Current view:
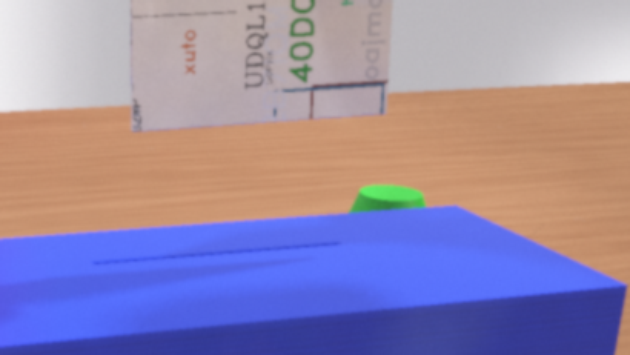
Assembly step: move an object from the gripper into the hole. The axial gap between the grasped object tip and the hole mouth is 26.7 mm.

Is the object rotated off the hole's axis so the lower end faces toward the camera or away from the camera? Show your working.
If it were straight, the object would be seen about 79° from end-on
It's seen about 81° from end-on
Its rear end leans 81 - 79 = 2° away from the camera, so its lower end points toward the camera
Final answer: Toward

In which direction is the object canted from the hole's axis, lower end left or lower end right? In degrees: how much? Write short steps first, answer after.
Lower end at [262, 122]
20 mm back along its center line: [264, 16]
If it were straight, that would be at [269, 16]
The difference has a component of 4.9 px left
At about 5.29 px/mm, that's 4.9 / 5.29 = 0.9 mm
Its rear end leans asin(0.9 / 20) = 3° that way, so its lower end points right
Final answer: 3 degrees right

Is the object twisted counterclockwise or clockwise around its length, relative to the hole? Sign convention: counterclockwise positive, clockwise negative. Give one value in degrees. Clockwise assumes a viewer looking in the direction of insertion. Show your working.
Across its lower end, its midline runs from [139, 131] to [379, 114]
Matched to the hole, that would run from [139, 131] to [378, 113]
So it's rolled about 1° clockwise
Final answer: -1
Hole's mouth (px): [220, 252]
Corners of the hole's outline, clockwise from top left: [97, 261], [333, 242], [336, 244], [99, 263]
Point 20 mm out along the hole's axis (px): [226, 155]
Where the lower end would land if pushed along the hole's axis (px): [253, 254]
